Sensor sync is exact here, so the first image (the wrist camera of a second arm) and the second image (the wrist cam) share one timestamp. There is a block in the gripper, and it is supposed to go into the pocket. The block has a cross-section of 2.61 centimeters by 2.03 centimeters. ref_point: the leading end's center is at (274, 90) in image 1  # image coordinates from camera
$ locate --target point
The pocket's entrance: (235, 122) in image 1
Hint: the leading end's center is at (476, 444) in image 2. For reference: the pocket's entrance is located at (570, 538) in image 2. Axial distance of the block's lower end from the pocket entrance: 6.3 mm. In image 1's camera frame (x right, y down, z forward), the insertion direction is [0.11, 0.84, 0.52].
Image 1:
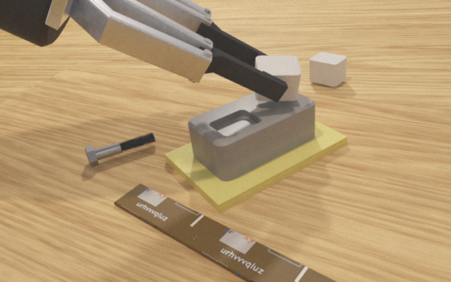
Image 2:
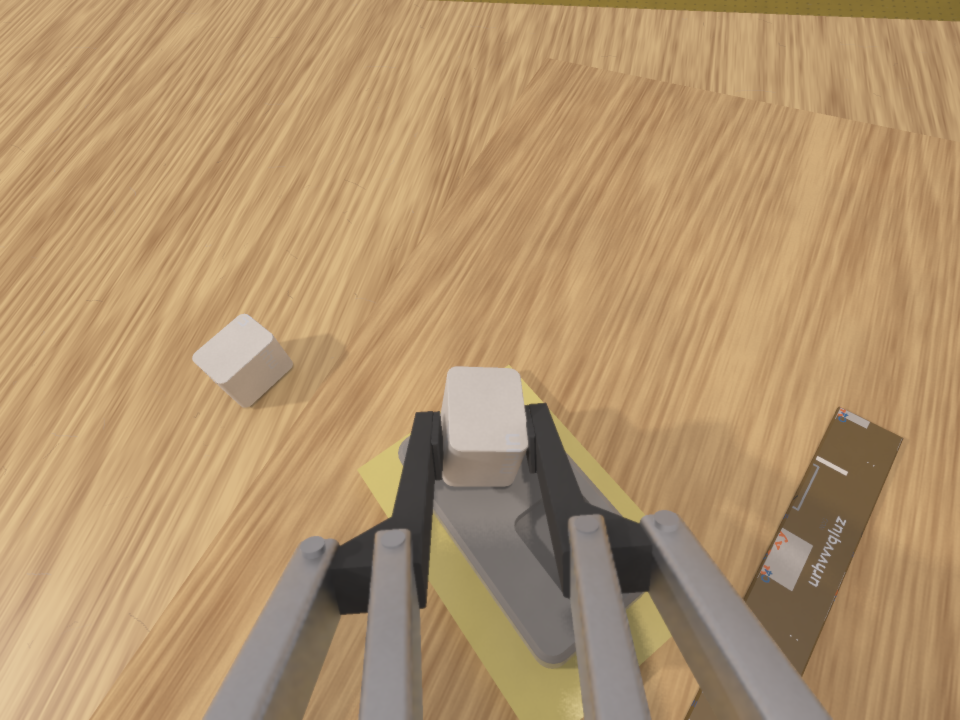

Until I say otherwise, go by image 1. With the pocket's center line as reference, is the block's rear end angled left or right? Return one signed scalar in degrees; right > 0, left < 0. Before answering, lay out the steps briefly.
Leading end at (274, 90)
20 mm back along its center line: (278, 65)
If it were straight, that would be at (273, 61)
The difference has a component of 4.0 px right
At about 1.65 px/mm, that's 4.0 / 1.65 = 2.4 mm
Its rear end leans asin(2.4 / 20) = 7° that way, so its leading end points left
Answer: +7
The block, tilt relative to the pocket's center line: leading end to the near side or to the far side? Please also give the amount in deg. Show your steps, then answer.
If it were straight, the block would be seen about 64° from end-on
It's seen about 51° from end-on
Its rear end leans 64 - 51 = 13° to the near side, so its leading end points to the far side
Answer: 13° to the far side
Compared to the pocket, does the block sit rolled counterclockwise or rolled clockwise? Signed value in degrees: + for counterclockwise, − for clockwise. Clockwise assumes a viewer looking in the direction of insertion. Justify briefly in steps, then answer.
Across its leading end, its midline runs from (254, 91) to (295, 90)
Matched to the pocket, that would run from (258, 98) to (290, 83)
So it's rolled about 33° clockwise
Answer: -33
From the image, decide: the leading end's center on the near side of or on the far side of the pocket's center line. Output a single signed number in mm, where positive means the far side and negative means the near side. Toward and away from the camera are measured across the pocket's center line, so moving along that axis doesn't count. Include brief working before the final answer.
Image 1: leading end at (274, 90), pocket at (235, 122)
Image 2: leading end at (476, 444), pocket at (570, 538)
Let g be the gap along the axis, d the offset away from image 1's camera, and s the offset to the right in image 1
s ≈ 26.0 mm
In image 1 it looks 17.1 mm out along the axis: 0.87 g + 0.5 d - 0.03 s = 17.1
In image 2 it looks -30.6 mm across the axis (right is positive): -0.97 d - 0.25 s = -30.6
Solving: g = 6.3 mm, d = 24.8 mm
Answer: +24.8
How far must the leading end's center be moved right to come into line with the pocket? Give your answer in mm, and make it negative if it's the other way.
-26.0
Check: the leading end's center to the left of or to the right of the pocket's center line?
right
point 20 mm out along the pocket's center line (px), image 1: (231, 92)
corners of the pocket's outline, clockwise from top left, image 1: (206, 123), (242, 108), (263, 120), (226, 137)
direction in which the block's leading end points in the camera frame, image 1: [-0.01, 0.70, 0.71]
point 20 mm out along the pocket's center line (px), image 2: (573, 518)
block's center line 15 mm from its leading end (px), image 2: (484, 417)
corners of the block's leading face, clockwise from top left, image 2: (440, 405), (506, 407), (515, 486), (442, 486)
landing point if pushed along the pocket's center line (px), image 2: (478, 452)
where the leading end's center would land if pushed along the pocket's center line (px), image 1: (275, 99)
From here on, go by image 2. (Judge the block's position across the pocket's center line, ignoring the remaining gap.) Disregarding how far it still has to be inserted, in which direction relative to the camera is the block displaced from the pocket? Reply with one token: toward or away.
away
